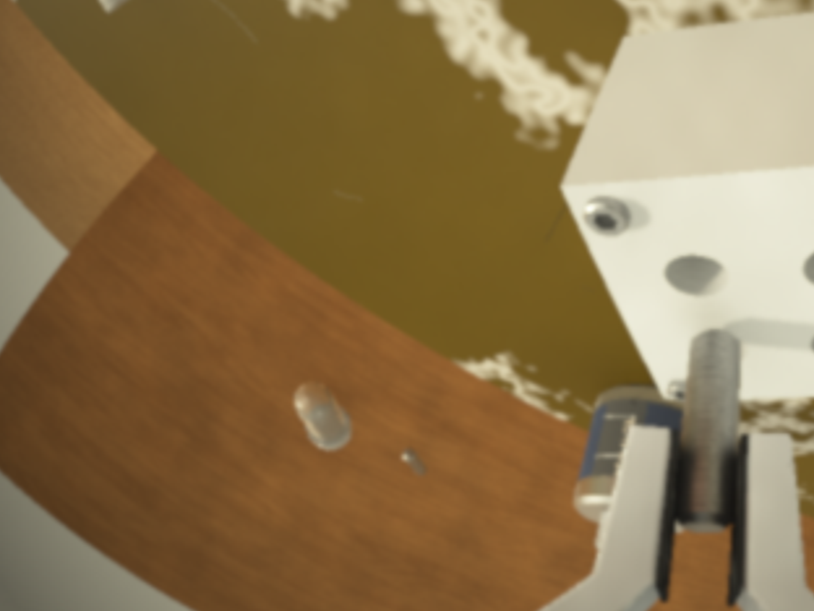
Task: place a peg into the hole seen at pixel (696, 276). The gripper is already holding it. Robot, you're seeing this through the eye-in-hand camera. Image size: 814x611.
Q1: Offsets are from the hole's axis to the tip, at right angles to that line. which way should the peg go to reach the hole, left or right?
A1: left
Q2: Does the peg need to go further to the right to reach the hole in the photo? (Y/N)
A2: N
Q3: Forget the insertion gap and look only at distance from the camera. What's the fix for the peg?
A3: Move it toward the camera.
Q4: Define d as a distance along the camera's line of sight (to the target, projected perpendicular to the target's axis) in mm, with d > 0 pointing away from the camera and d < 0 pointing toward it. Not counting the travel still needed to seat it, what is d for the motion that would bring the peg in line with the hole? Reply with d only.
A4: -14
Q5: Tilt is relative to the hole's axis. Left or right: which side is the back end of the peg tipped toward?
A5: Right
